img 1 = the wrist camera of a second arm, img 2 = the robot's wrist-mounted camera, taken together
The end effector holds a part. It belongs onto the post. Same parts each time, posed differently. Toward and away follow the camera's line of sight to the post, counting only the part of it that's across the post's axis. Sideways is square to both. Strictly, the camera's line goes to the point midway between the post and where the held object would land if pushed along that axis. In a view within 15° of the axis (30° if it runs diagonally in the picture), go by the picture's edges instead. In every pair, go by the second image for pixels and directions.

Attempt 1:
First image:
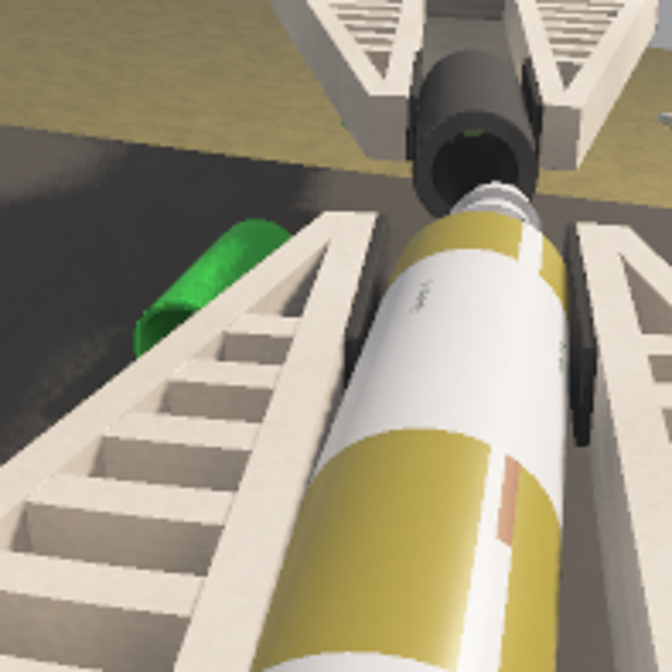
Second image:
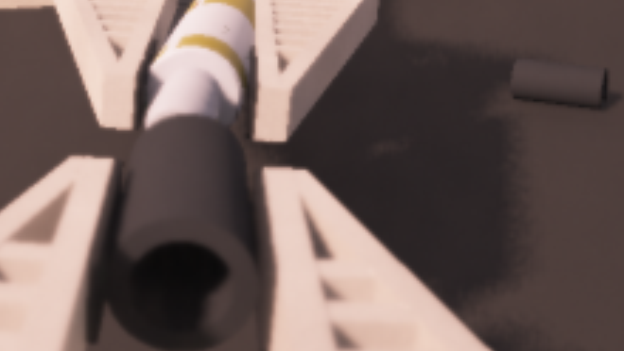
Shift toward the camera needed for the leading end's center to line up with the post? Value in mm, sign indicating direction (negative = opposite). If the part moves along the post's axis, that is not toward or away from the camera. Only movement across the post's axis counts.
-1
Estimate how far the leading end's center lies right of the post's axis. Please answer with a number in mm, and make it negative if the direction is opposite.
+3
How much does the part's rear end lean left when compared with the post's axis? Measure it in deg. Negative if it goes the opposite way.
-6
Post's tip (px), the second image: [175, 134]
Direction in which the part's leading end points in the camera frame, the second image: [0.00, -0.22, 0.97]

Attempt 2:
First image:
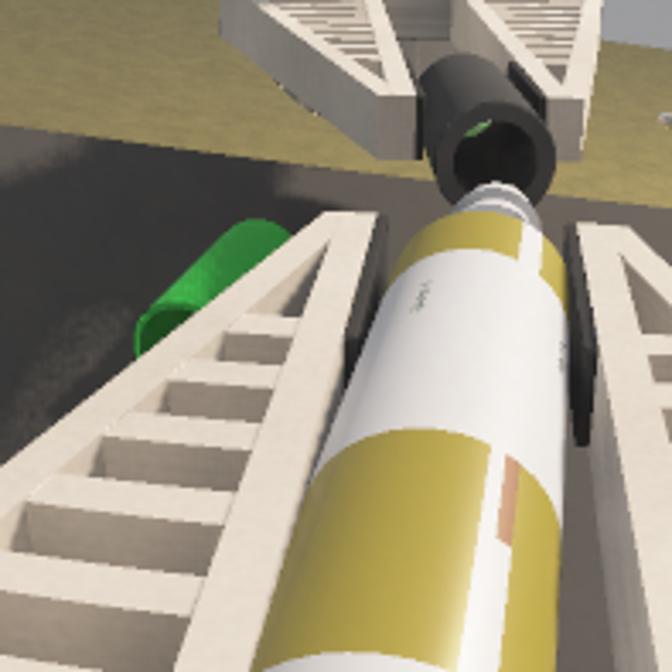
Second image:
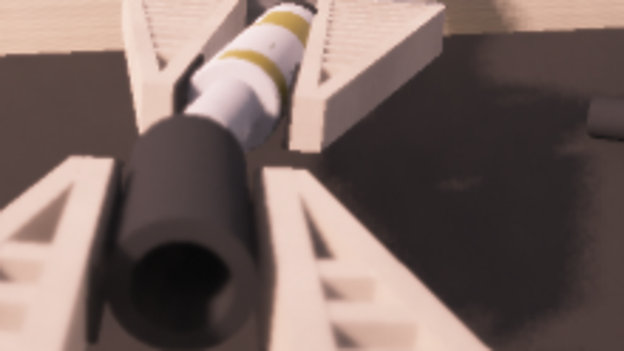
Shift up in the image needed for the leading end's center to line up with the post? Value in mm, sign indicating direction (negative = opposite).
-1
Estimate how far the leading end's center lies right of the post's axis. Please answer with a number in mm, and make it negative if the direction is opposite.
+1
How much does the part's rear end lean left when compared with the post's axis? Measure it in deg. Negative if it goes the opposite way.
-12
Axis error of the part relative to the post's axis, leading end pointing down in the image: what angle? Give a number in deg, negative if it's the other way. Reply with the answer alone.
-4
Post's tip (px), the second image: [205, 138]
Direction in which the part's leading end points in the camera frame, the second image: [0.00, -0.22, 0.97]
